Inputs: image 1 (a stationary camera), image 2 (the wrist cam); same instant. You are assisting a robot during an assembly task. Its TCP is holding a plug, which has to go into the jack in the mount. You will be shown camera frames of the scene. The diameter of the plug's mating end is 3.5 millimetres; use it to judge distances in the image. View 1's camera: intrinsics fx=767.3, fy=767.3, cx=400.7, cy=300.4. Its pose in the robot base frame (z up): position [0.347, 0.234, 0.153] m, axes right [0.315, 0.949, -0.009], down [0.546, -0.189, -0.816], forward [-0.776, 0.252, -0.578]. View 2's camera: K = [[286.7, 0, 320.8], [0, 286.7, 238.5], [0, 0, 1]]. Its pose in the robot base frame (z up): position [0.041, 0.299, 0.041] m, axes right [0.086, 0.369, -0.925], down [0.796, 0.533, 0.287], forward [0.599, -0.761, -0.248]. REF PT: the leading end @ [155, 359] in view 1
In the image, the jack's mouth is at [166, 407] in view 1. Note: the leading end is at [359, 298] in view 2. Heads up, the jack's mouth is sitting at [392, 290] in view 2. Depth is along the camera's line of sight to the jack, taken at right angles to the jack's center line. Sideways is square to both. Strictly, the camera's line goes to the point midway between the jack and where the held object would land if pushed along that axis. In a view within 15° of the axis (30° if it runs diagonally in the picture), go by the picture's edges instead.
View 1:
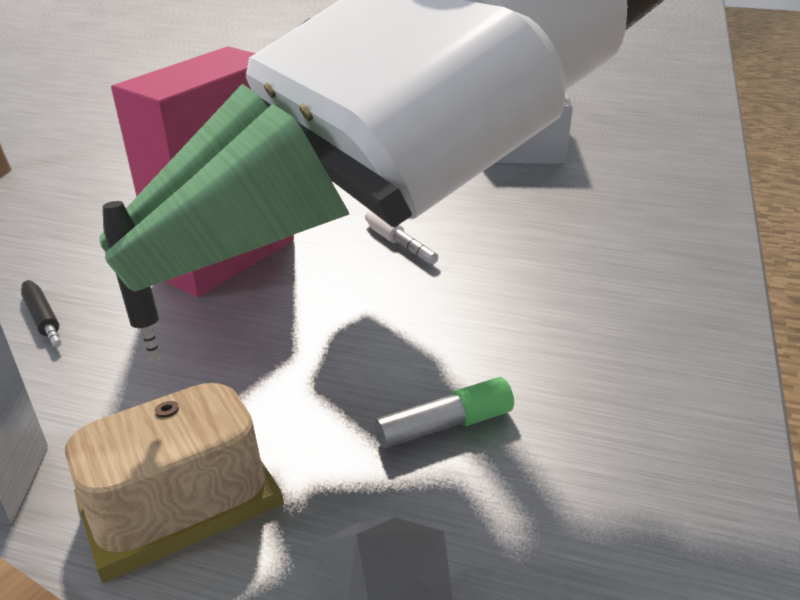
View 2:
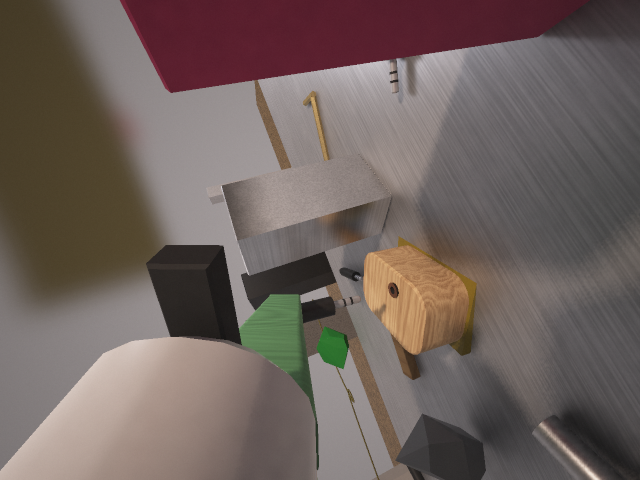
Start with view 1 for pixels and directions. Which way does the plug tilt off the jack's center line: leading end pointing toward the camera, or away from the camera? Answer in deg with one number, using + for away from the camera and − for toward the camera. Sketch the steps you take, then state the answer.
If it were straight, the plug would be seen about 60° from end-on
It's seen about 60° from end-on
Its back end leans 60 - 60 = 0°
So: 0
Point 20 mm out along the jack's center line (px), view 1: [152, 356]
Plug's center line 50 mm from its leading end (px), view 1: [114, 211]
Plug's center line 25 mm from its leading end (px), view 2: [309, 311]
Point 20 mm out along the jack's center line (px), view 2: [355, 299]
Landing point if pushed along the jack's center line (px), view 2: [393, 290]
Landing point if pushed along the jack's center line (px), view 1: [168, 406]
